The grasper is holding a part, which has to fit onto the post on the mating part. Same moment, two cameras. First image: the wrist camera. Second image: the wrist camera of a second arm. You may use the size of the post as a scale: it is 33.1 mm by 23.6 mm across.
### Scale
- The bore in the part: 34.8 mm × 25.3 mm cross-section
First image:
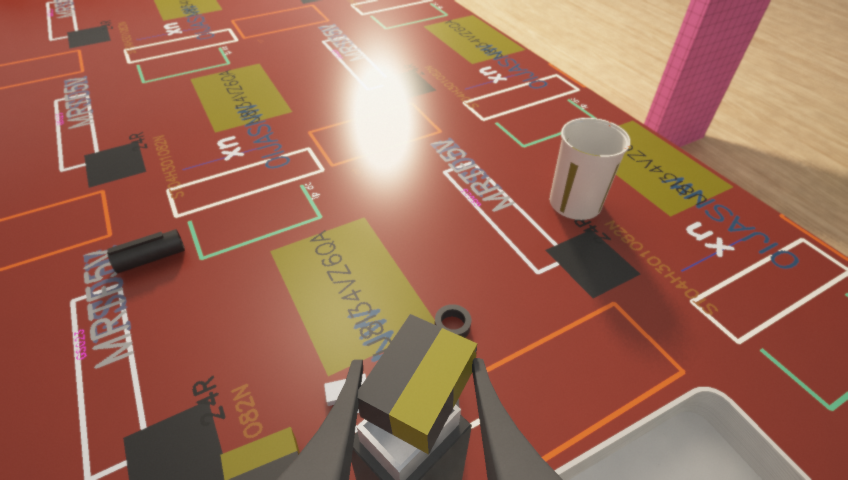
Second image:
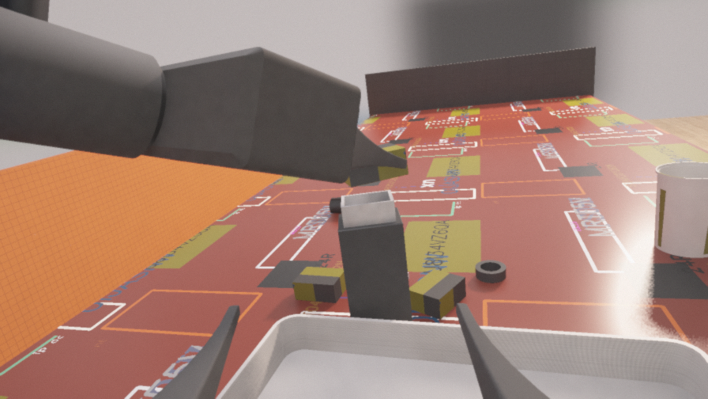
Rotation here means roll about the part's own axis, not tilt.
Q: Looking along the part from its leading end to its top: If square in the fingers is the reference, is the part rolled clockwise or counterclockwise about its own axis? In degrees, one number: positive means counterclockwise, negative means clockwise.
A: 30
